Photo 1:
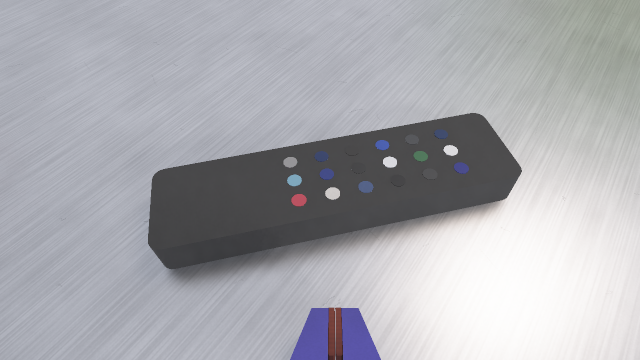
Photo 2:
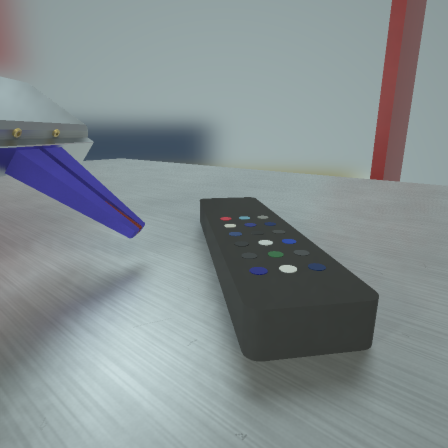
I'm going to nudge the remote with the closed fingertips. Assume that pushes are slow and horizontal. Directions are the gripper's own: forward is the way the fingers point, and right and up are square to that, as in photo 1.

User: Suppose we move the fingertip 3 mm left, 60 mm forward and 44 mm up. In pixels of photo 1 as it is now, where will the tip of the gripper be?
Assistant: (327, 167)

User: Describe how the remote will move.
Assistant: It slides, and turns clockwise by about 15° (seen from above).
